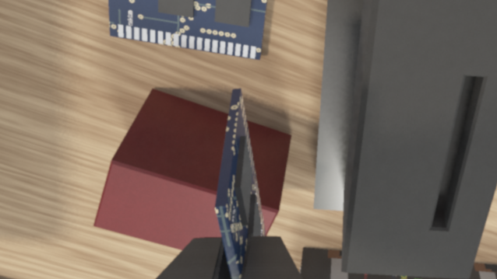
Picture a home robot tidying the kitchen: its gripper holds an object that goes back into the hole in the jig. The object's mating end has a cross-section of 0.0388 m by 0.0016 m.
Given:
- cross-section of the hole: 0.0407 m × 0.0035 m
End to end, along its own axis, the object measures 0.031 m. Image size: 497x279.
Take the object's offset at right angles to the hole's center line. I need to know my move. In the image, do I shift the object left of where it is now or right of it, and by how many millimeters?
Right of it, 42 mm
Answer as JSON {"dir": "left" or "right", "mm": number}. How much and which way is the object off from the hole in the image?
{"dir": "left", "mm": 42}
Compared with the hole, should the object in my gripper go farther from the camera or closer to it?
It should go closer to the camera.
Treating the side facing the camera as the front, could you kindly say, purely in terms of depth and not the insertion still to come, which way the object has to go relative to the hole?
Toward the front
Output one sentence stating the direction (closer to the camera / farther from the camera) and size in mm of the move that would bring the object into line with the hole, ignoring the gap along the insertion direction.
Move it 1 mm closer to the camera.
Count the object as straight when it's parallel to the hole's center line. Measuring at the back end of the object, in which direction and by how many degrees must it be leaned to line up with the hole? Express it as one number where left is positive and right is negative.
+6.1°
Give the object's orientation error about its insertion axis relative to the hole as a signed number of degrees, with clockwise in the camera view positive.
-6.8°
